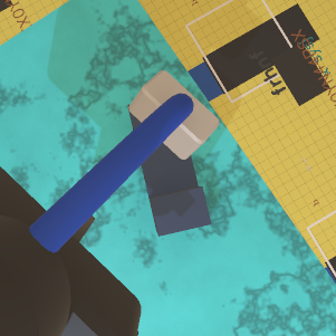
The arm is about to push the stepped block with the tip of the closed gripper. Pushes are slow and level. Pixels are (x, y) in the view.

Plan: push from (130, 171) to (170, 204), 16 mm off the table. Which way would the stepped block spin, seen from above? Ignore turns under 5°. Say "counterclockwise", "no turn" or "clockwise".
counterclockwise
